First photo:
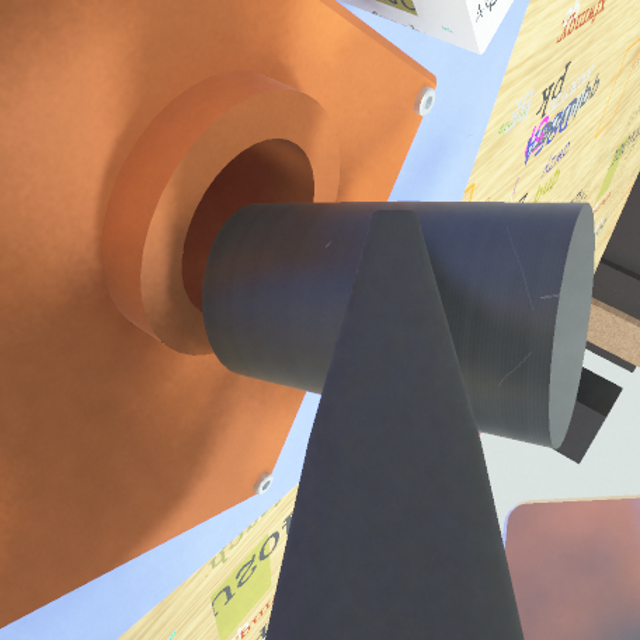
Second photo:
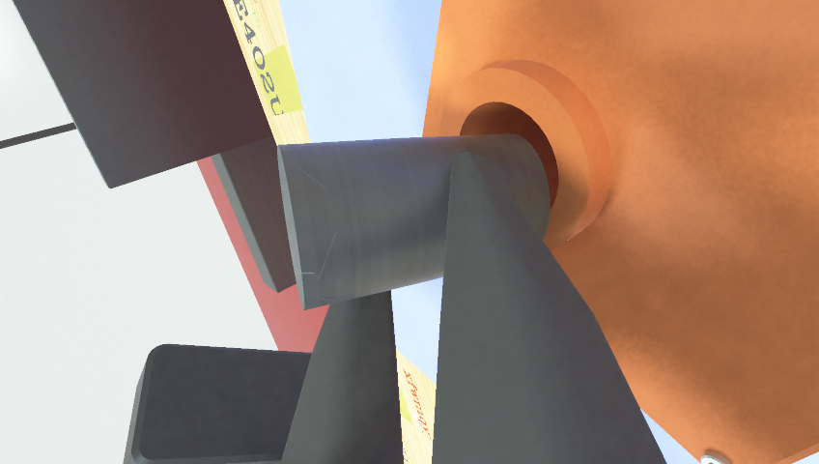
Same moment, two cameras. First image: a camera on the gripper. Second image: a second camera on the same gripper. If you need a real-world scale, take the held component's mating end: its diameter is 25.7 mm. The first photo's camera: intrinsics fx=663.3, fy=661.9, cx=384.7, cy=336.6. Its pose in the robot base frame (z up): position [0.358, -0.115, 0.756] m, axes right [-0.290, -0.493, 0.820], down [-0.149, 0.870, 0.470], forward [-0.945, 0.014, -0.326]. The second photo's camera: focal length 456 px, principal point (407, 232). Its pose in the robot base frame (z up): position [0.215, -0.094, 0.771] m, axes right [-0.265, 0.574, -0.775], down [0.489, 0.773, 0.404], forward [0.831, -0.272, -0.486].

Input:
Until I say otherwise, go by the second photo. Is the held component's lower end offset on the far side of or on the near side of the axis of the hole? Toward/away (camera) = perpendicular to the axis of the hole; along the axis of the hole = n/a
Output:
near side

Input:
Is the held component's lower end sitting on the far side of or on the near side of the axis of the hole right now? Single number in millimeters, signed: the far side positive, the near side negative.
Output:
-3.2

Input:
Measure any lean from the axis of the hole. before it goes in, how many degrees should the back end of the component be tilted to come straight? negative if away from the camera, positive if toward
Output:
+11°

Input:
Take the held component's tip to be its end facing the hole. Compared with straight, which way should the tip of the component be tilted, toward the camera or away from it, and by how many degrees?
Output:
Away from the camera, 11°

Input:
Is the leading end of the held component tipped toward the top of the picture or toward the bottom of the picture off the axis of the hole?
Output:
down

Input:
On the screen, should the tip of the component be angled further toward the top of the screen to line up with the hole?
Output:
Yes

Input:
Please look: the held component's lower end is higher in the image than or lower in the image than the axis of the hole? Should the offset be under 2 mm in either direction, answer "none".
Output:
lower

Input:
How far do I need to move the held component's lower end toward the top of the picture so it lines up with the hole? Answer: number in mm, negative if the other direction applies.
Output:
6.0
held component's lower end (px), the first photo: (258, 290)
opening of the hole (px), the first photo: (254, 231)
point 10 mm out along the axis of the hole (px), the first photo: (312, 263)
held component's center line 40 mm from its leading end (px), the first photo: (557, 325)
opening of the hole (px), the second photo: (503, 166)
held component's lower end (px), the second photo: (513, 195)
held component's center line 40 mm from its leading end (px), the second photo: (301, 226)
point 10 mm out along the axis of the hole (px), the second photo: (468, 183)
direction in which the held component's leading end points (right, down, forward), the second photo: [0.95, -0.15, 0.29]
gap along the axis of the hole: 4.3 mm
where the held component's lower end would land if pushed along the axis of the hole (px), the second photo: (527, 187)
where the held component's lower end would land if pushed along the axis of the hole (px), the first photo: (234, 276)

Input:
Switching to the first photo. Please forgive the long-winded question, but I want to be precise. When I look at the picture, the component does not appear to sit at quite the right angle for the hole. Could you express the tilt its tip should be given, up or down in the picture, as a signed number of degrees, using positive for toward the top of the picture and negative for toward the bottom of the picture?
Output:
+20°

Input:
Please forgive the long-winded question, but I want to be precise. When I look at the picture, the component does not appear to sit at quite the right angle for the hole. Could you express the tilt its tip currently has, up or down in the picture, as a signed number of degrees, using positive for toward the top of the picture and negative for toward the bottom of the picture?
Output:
-20°
